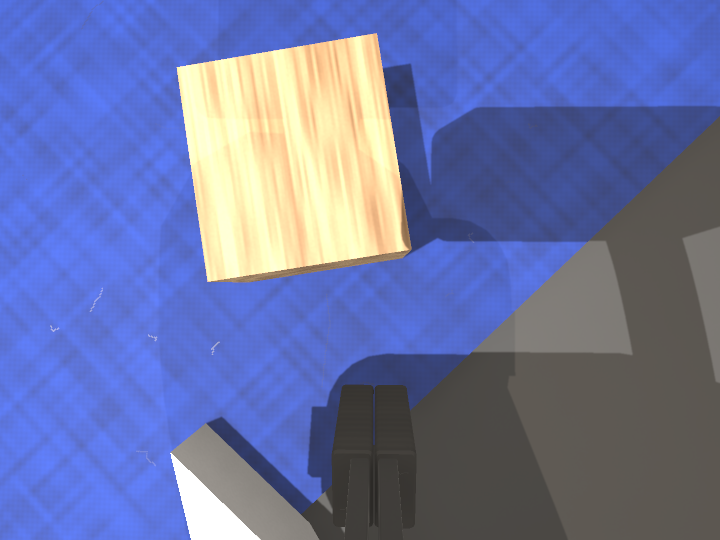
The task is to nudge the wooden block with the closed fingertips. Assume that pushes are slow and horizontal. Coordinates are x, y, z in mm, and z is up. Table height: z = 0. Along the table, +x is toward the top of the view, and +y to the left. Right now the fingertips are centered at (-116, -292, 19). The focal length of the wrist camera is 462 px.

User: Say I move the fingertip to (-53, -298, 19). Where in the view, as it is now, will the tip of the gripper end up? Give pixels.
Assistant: (394, 182)

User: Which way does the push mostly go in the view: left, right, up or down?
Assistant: up

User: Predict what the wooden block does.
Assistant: It slides, and turns counterclockwise by about 35° (seen from above).
